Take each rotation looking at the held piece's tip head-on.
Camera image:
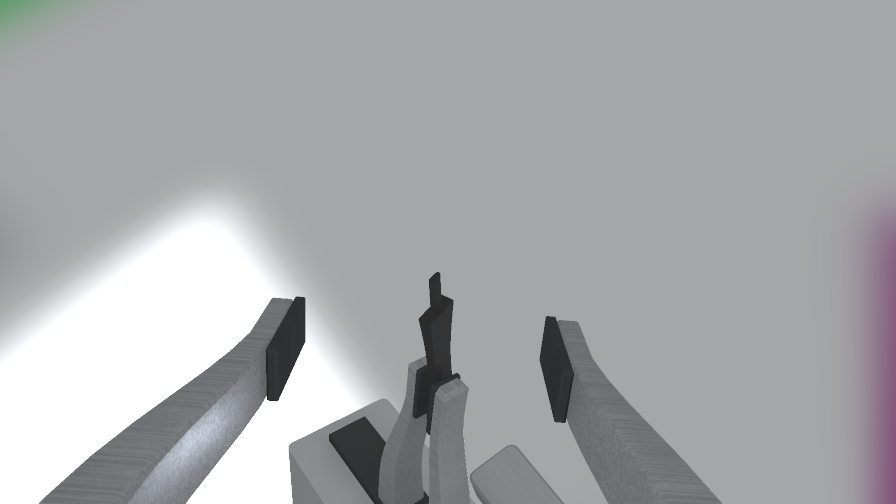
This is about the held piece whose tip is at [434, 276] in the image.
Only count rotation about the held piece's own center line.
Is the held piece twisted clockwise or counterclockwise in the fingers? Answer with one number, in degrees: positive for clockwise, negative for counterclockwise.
-18
